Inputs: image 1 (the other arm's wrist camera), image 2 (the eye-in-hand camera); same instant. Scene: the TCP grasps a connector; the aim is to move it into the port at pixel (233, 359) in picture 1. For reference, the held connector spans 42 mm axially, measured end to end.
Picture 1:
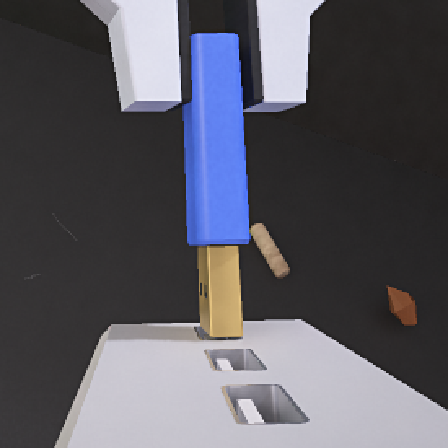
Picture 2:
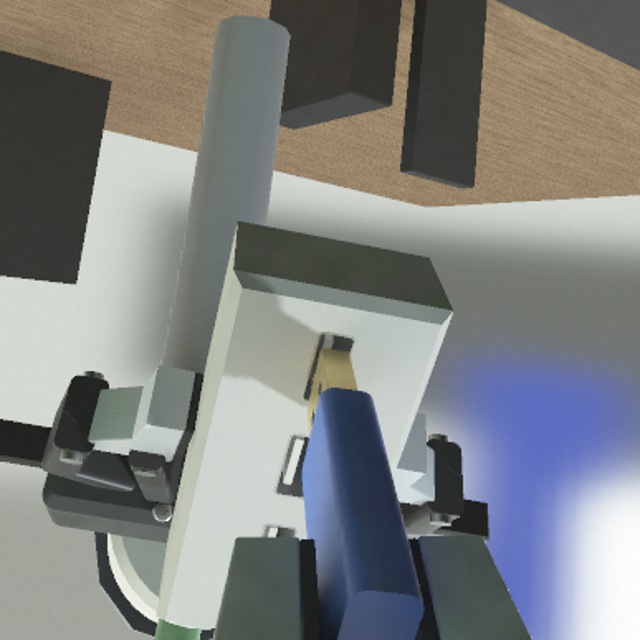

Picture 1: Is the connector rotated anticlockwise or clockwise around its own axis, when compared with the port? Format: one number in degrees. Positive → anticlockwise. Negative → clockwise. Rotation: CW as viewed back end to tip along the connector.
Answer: 2
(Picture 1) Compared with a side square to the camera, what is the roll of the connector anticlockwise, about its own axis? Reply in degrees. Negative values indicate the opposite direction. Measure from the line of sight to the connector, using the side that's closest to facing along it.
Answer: 8
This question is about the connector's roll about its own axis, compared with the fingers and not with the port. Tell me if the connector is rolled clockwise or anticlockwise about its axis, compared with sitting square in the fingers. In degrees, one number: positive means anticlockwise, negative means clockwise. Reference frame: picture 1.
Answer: -11
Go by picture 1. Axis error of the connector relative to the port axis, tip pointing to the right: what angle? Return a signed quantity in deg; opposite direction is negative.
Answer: 0
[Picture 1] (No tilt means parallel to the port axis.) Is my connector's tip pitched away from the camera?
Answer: No.
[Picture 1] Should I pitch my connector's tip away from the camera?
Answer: Yes.
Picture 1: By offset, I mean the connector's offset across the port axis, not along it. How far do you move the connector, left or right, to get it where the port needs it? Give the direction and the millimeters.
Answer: 1.4 mm right
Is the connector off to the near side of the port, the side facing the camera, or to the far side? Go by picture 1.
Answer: far
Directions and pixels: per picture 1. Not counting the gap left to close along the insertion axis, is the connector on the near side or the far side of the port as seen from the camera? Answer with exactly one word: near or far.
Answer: far
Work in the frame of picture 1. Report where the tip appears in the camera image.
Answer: (220, 332)
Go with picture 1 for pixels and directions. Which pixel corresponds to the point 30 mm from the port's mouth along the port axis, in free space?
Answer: (219, 105)
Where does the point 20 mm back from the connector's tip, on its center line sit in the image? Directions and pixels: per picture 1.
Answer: (214, 189)
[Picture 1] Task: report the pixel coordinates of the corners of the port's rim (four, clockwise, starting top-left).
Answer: (206, 350), (247, 349), (264, 370), (216, 371)
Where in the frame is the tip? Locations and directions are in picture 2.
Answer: (327, 381)
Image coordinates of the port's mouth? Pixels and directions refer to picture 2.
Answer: (299, 466)
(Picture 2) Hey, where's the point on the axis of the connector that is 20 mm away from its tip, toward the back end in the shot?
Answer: (343, 479)
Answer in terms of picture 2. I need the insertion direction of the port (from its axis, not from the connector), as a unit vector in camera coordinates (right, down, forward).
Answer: [0.00, -0.36, 0.93]
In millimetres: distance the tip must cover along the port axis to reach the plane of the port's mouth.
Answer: 0.4 mm
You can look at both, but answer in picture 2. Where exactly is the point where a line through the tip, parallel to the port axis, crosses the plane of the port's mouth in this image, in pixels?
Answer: (327, 380)
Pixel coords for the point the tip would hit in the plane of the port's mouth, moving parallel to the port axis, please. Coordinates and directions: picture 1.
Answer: (220, 335)
